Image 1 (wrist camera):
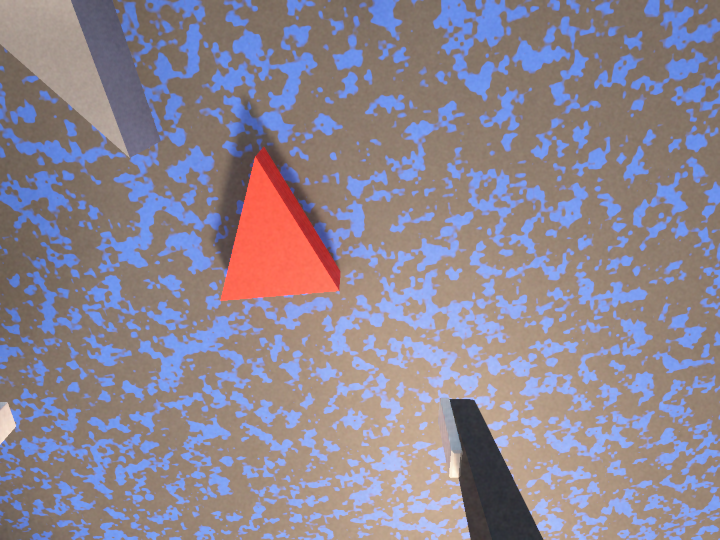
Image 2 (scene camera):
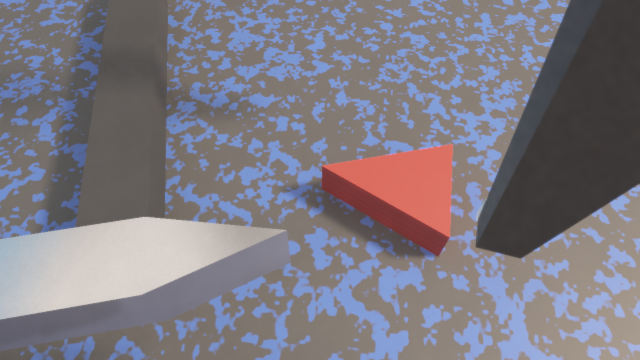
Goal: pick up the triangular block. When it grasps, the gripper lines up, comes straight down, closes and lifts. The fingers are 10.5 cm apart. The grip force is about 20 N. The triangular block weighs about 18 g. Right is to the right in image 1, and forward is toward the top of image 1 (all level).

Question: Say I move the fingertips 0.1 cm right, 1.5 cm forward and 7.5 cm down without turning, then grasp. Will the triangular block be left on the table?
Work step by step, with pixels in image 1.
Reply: Open fingertips: (127, 244) and (415, 241)
Their height above the table: 1.3 cm
Way in: clear.
The fingers overlap it by 0.4 cm from their tips.
Width at the pads: 3.0 cm
Once gripped, the pads press on it about 25° from head-on.
Weight: about 18 g
Center of mass: (275, 244), 0.2 cm horizontally from the middle of where it's gripped
The pads can hold that.
Answer: No.

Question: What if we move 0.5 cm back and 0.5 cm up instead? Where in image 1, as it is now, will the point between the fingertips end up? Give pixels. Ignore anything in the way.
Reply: (223, 439)

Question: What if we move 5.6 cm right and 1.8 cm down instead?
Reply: (442, 367)

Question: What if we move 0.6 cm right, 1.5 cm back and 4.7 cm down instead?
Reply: (280, 355)

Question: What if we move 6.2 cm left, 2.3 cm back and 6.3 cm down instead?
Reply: (104, 350)

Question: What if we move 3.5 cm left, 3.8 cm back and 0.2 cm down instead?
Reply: (116, 514)

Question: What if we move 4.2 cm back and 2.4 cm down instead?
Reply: (257, 465)

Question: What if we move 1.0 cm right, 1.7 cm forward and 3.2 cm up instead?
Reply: (230, 454)

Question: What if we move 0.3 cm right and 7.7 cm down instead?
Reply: (281, 278)
